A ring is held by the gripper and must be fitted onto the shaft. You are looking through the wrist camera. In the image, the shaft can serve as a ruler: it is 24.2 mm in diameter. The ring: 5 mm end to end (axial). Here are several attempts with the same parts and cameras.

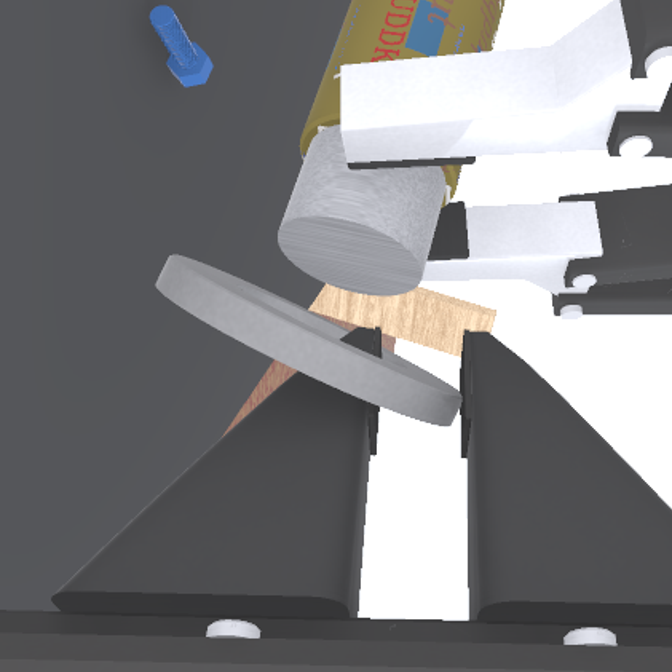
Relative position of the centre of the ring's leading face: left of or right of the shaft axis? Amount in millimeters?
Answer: left, 0.7 mm
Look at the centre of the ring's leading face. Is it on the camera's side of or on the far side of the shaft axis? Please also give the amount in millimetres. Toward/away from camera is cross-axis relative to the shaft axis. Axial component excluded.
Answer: camera's side, 2.6 mm
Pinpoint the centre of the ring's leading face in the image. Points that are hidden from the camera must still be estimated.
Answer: (324, 325)
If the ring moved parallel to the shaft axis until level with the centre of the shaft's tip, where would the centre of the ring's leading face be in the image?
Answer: (347, 251)
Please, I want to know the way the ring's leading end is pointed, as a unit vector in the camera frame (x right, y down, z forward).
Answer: [0.45, -0.90, -0.01]
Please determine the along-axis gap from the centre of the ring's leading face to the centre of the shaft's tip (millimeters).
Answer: 13.5 mm

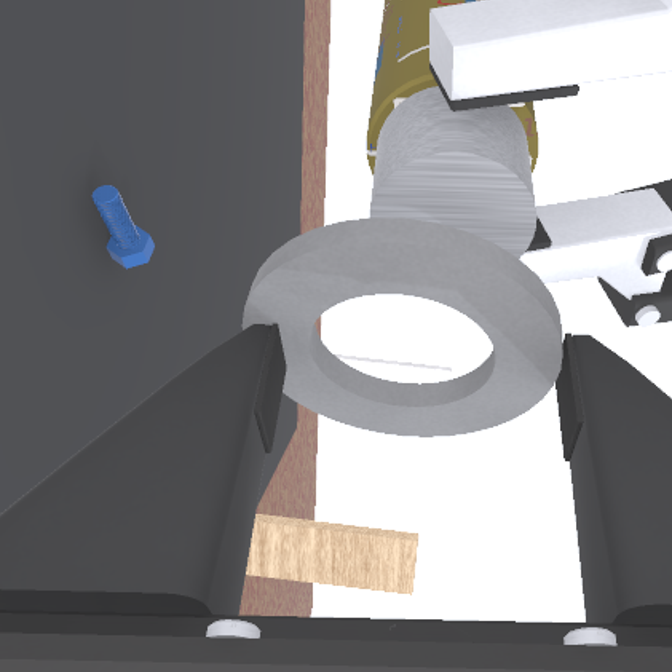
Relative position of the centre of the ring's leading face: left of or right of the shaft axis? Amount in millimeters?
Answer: left, 6.7 mm
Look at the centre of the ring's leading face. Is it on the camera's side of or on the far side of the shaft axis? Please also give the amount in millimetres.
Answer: far side, 16.4 mm
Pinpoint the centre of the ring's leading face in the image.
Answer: (405, 331)
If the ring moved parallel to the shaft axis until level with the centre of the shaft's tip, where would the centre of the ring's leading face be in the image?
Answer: (406, 302)
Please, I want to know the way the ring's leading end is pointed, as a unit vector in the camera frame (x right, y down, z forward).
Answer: [0.08, -0.79, 0.60]
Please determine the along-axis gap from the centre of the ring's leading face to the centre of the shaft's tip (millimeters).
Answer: 6.3 mm

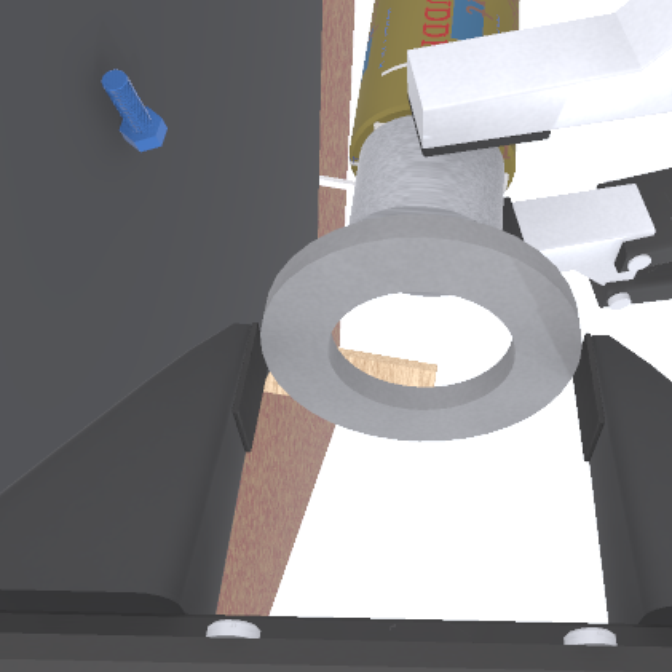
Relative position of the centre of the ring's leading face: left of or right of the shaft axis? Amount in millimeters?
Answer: right, 1.0 mm
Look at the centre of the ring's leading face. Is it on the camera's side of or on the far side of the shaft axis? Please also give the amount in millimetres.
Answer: far side, 6.0 mm
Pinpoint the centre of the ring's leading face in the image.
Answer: (422, 332)
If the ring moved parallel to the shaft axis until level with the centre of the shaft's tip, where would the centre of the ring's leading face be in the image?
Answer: (427, 277)
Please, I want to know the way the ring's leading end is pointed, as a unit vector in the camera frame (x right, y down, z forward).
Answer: [0.01, -0.77, 0.64]
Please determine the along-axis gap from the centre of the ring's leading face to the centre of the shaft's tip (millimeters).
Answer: 10.4 mm

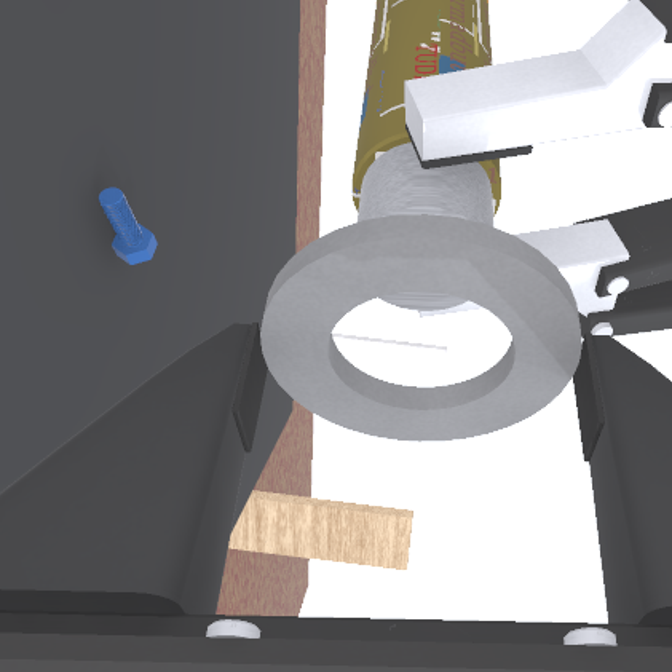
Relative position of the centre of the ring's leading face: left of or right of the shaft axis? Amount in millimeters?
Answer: 0.0 mm
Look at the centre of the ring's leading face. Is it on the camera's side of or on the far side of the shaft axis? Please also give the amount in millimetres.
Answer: 0.0 mm
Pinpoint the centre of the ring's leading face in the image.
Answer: (422, 332)
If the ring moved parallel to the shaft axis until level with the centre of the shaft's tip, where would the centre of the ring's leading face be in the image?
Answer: (424, 263)
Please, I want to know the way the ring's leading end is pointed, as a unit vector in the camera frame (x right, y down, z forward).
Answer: [0.01, -0.77, 0.64]
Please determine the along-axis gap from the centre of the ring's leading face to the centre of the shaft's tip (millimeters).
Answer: 15.6 mm

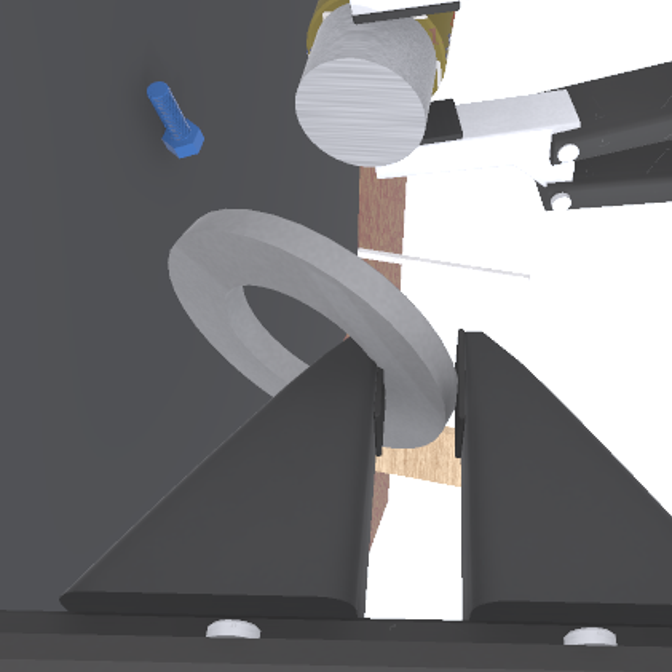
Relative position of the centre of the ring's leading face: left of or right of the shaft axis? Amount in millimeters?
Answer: right, 2.4 mm
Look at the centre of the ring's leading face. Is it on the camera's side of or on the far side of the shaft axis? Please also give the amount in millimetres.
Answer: far side, 4.0 mm
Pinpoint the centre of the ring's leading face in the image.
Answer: (320, 330)
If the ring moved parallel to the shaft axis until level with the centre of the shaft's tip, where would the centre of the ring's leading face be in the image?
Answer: (368, 136)
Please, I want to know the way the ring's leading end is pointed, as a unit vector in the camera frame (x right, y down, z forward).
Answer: [0.45, -0.74, 0.50]
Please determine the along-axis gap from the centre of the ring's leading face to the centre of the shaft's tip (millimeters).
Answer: 45.0 mm

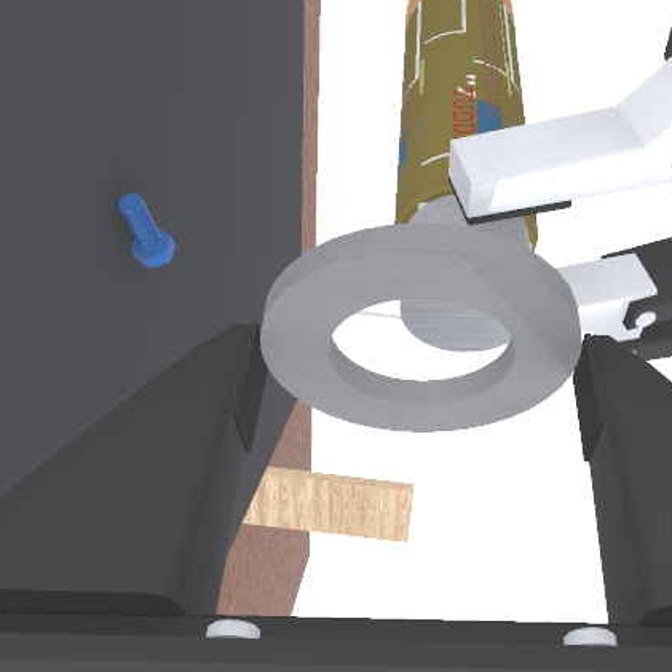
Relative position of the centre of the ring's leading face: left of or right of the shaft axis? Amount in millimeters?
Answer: left, 7.6 mm
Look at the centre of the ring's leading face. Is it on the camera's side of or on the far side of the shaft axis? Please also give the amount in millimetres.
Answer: camera's side, 10.6 mm
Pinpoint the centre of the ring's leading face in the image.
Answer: (422, 331)
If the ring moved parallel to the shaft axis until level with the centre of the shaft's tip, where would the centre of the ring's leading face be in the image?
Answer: (423, 270)
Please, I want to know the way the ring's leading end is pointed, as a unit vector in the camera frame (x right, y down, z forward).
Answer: [0.00, -0.82, 0.58]
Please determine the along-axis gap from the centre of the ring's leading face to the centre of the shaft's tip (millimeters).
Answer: 13.0 mm
